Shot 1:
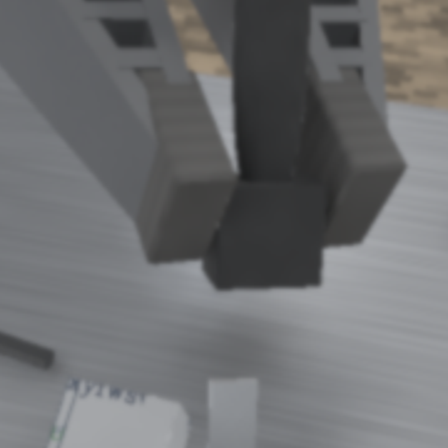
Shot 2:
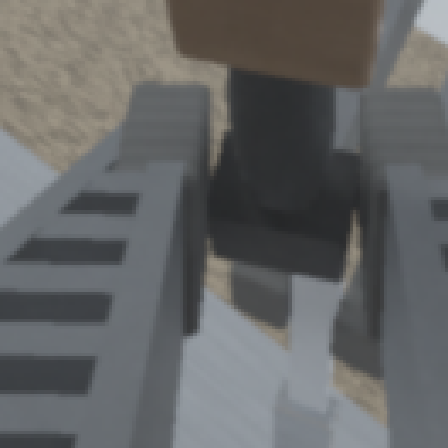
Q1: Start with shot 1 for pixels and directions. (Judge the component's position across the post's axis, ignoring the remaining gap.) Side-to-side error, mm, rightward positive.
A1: 3 mm
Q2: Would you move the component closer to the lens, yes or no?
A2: Yes
